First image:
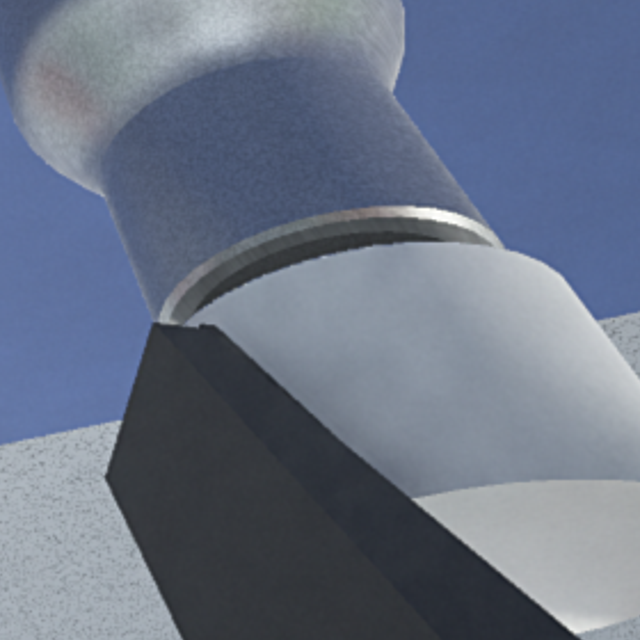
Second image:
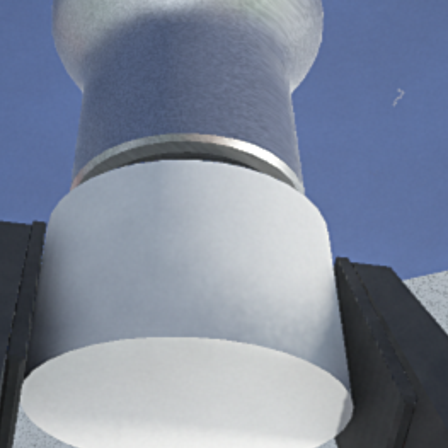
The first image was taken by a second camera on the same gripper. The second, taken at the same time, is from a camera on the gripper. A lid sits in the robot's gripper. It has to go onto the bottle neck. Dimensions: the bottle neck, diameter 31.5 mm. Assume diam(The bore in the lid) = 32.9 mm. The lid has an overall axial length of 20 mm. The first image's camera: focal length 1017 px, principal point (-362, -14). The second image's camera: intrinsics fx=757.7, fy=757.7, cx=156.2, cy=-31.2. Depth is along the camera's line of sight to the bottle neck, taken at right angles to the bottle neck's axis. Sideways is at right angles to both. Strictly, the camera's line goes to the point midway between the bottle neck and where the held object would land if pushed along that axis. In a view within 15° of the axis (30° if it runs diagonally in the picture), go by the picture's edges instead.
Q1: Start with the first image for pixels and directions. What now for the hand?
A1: It's lined up and straight, so slide it straight on.

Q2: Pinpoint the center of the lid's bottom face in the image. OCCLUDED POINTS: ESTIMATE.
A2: (352, 352)

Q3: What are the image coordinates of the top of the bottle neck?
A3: (328, 309)

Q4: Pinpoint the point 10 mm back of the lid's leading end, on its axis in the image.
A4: (407, 456)

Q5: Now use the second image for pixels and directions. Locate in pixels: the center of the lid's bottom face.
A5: (186, 241)

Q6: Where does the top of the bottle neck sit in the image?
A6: (186, 210)

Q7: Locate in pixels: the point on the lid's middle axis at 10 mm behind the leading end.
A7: (185, 319)

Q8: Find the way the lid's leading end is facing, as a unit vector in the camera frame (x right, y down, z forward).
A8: [0.04, -0.65, 0.76]

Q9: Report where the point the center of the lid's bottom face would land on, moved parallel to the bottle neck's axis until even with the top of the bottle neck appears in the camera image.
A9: (186, 210)

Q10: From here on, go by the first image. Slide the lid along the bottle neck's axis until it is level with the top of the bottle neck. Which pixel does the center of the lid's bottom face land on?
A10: (328, 309)
